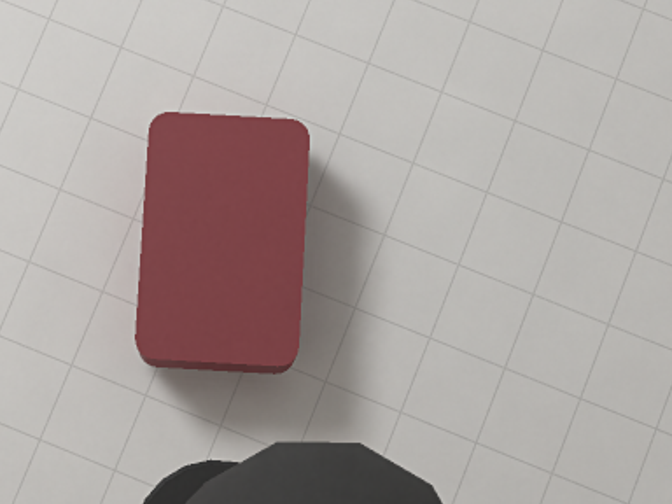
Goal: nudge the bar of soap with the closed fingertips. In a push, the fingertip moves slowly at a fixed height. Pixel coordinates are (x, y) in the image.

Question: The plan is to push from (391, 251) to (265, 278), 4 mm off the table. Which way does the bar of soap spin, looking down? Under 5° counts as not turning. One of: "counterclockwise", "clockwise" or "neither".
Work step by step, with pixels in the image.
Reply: In the image, it goes mostly left.
The center of mass is at (222, 244).
The push's line passes below the center of mass.
Pushing left, below the center of mass, turns it clockwise.
Answer: clockwise
